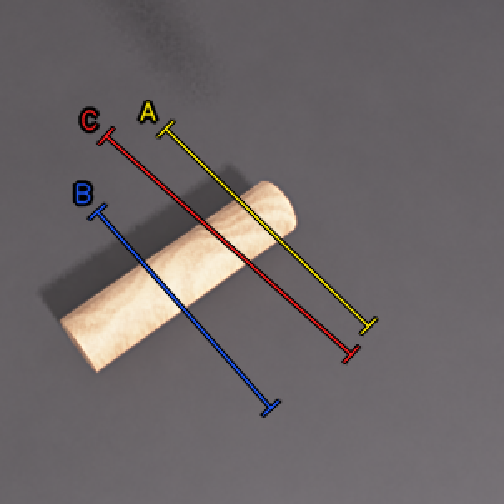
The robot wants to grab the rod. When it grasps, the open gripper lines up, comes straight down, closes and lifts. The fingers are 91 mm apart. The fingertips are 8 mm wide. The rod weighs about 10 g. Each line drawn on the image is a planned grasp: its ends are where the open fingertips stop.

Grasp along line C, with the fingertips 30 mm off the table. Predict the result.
The fingers miss it, and close on air.
